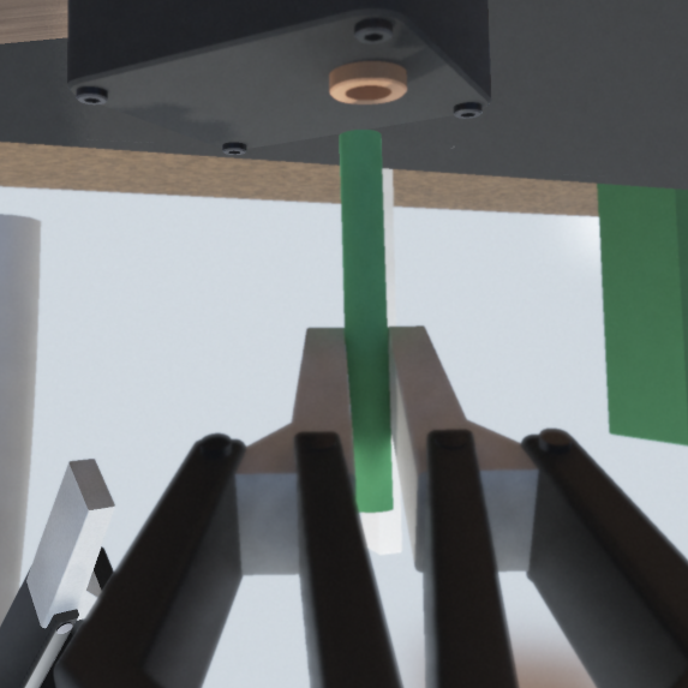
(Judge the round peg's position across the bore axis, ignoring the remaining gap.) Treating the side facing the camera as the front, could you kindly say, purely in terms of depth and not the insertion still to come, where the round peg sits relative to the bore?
Behind it

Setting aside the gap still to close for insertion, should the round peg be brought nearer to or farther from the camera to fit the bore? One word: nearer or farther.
nearer

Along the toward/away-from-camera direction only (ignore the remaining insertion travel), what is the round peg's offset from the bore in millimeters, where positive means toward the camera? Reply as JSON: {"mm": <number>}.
{"mm": -11}

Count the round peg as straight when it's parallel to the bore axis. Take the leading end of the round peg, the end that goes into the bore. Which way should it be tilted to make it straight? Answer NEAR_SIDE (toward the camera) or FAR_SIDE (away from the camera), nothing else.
NEAR_SIDE

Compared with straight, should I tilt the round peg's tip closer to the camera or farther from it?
Closer to the camera.

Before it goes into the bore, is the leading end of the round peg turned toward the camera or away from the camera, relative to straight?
away

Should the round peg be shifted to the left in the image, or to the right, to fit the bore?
It should be shifted to the right.

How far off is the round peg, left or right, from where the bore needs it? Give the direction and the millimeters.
2 mm left
